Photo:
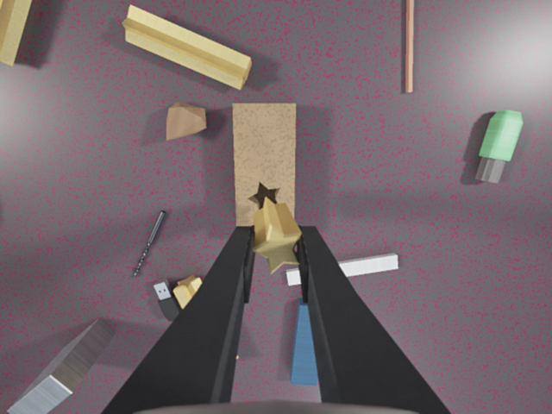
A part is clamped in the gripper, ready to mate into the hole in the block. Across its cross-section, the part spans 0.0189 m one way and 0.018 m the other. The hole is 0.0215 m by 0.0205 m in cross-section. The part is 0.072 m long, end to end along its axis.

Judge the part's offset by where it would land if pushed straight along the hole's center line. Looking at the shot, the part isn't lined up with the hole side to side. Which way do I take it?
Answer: Left

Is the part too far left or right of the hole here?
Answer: right

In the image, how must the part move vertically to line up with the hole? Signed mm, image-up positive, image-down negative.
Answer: +4.1 mm

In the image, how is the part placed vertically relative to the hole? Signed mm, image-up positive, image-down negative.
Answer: -4.1 mm

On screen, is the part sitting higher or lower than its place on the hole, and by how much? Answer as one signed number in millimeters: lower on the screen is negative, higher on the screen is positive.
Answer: -4.1 mm

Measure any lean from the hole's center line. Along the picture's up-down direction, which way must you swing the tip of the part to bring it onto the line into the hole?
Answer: Upward

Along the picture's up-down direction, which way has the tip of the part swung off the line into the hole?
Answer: Downward

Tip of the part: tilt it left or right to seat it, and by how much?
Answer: Right by 2.1°

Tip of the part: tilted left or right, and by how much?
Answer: Left by 2.1°
